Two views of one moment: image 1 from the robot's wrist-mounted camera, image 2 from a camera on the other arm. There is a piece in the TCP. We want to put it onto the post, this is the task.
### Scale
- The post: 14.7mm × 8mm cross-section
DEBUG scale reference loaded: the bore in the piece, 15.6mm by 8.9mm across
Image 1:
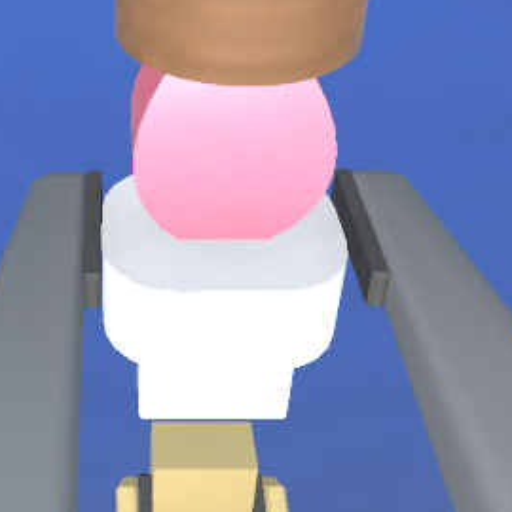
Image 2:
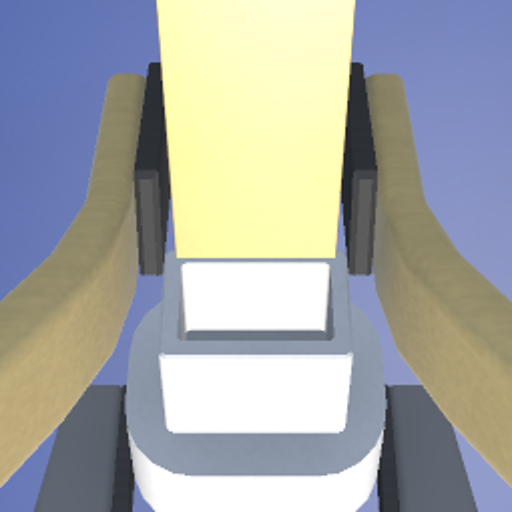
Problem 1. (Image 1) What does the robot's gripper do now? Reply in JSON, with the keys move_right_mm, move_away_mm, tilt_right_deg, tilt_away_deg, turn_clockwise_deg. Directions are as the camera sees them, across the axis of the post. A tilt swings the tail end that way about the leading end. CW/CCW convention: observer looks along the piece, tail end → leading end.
{"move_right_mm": 0.0, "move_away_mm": 0.0, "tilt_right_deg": 0, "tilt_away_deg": 0, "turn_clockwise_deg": 0}

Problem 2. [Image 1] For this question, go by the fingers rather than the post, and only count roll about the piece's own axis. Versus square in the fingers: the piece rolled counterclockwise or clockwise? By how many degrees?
0.0°

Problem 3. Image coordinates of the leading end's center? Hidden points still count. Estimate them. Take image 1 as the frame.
(208, 381)

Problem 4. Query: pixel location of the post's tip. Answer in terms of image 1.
(203, 445)

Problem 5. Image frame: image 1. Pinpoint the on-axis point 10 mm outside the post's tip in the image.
(207, 399)

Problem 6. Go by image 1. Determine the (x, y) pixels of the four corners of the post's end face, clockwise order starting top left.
(151, 422), (250, 421), (258, 469), (153, 469)

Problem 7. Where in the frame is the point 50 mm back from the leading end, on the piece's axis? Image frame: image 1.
(233, 62)

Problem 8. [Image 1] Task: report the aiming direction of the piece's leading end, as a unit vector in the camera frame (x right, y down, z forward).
[0.01, 0.83, 0.55]

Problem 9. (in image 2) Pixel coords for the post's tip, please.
(255, 222)

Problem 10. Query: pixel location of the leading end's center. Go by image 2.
(255, 301)

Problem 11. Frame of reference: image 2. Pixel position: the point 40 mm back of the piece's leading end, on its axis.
(255, 478)

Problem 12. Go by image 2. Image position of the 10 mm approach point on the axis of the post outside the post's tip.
(255, 281)

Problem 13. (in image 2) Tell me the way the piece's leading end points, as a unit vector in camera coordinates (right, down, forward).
[0.00, -0.73, -0.68]

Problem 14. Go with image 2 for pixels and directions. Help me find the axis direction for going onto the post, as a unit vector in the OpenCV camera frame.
[0.00, -0.73, -0.68]

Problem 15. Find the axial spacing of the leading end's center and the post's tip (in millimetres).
13.6 mm

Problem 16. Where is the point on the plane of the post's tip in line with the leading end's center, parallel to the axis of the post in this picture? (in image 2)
(255, 222)

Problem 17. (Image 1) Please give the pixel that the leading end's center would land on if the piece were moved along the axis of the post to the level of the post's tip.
(203, 445)
